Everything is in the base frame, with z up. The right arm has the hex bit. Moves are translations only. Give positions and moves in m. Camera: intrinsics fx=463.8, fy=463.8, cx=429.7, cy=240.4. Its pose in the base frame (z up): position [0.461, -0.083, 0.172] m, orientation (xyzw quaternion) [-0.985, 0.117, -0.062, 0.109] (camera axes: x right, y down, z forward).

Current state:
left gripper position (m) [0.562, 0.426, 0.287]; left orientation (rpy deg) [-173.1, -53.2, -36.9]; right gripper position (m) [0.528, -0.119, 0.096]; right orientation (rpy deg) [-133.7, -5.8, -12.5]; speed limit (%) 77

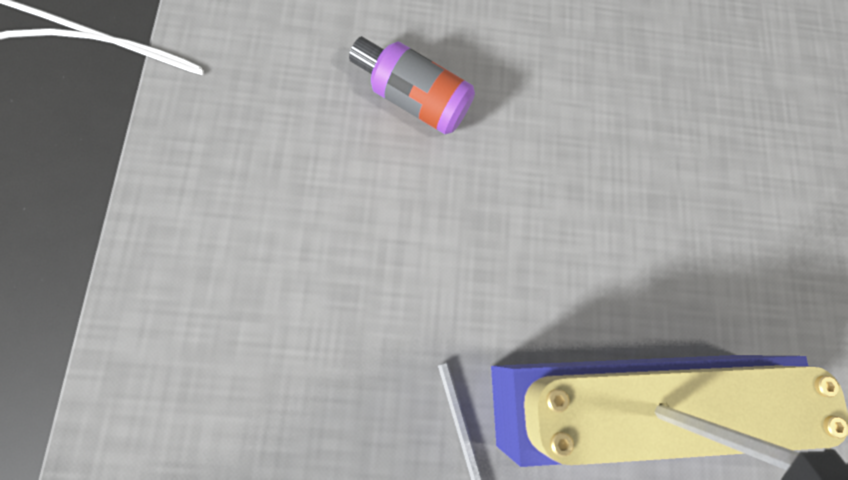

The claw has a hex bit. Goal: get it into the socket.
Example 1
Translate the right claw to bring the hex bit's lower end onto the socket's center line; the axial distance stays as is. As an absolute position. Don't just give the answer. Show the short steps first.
Now at [0.528, -0.119, 0.096]
Move by [0.002, 0.000, 0.000]
x: 0.528 + 0.002 = 0.530
y: -0.119 + 0.000 = -0.119
z: 0.096 + 0.000 = 0.096
Answer: [0.530, -0.119, 0.096]
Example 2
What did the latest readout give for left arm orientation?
[-173.1, -53.2, -36.9]
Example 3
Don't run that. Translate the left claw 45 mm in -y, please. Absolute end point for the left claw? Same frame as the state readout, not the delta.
[0.562, 0.381, 0.287]
